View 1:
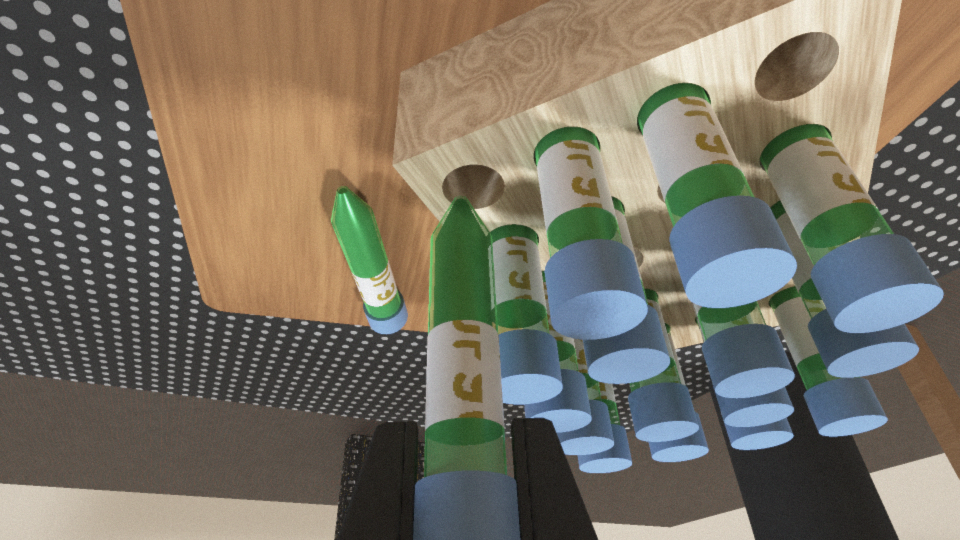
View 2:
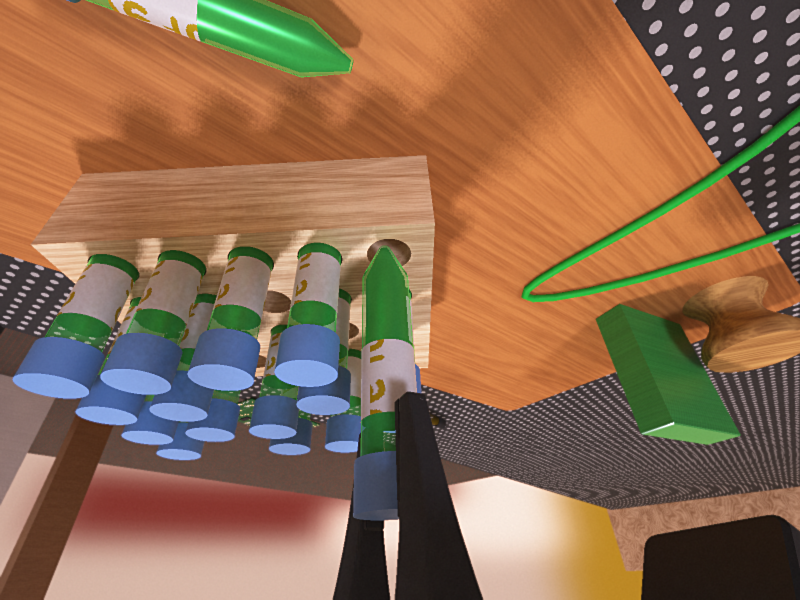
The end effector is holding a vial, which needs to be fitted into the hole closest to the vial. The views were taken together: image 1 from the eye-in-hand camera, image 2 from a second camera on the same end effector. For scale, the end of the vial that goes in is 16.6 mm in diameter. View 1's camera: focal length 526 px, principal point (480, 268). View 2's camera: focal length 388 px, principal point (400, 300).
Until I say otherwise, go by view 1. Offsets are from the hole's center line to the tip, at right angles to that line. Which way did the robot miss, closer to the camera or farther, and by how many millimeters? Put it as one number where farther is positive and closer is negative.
+3.5 mm

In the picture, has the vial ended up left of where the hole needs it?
Yes

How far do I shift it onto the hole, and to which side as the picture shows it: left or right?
3.7 mm to the right
